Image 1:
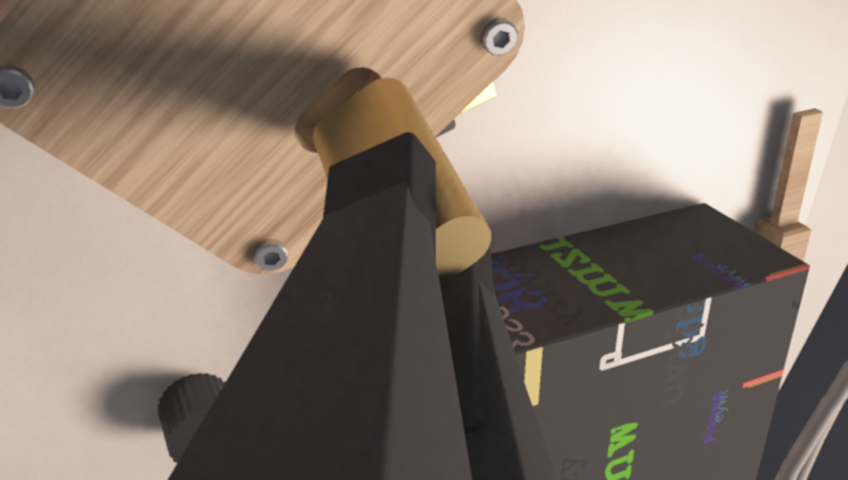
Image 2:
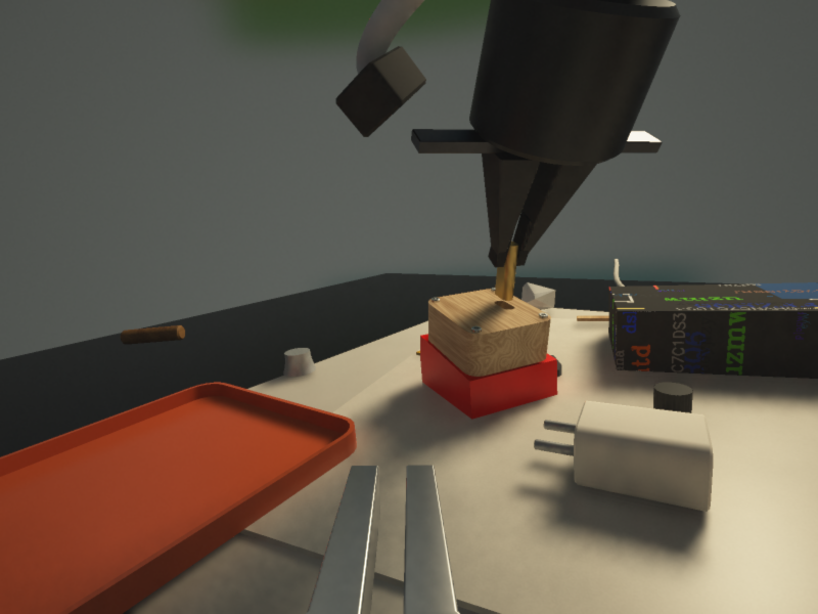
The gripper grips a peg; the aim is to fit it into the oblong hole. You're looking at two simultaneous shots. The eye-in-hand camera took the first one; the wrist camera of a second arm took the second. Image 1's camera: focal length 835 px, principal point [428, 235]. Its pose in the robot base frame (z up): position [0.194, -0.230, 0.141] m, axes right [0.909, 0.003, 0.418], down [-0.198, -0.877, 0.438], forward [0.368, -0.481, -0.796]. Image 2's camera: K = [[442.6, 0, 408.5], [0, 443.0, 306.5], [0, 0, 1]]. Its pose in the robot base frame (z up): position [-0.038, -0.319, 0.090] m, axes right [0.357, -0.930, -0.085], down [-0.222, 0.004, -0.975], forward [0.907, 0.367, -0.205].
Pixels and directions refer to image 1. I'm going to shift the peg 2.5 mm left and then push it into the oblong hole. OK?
No. Roll the peg 9 degrees counterclockwise, as seen from its rear end. Then make that move, and push it straight in.
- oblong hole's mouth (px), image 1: [339, 111]
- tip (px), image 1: [361, 118]
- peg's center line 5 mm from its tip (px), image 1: [369, 135]
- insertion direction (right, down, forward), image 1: [-0.29, -0.57, 0.77]
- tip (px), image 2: [503, 296]
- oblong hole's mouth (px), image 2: [504, 305]
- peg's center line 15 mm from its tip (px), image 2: [506, 273]
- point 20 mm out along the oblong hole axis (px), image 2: [506, 274]
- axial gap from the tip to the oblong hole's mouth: 4.8 mm
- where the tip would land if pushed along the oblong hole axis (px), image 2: [503, 303]
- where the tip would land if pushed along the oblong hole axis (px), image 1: [354, 103]

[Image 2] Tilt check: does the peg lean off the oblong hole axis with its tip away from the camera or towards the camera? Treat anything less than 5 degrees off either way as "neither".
neither

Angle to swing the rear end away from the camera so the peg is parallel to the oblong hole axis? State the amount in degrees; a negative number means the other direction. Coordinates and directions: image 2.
0
